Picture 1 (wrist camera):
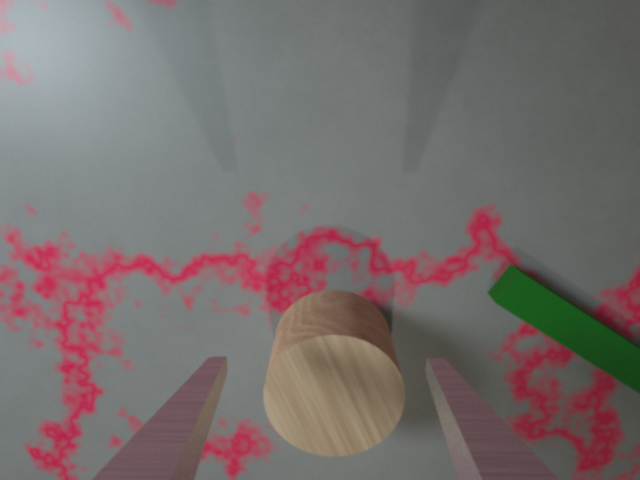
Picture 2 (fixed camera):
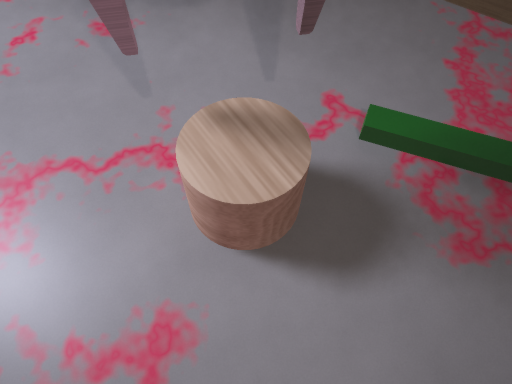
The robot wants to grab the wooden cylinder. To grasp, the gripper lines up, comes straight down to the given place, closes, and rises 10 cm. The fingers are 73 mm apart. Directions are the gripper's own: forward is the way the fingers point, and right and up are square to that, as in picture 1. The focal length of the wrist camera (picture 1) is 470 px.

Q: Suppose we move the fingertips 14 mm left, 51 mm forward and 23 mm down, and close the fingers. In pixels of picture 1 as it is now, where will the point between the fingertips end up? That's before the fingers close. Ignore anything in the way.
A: (298, 347)

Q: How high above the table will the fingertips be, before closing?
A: 30 mm

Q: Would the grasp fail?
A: Yes

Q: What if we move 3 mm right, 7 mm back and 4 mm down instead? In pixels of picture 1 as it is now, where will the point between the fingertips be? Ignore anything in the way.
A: (335, 384)
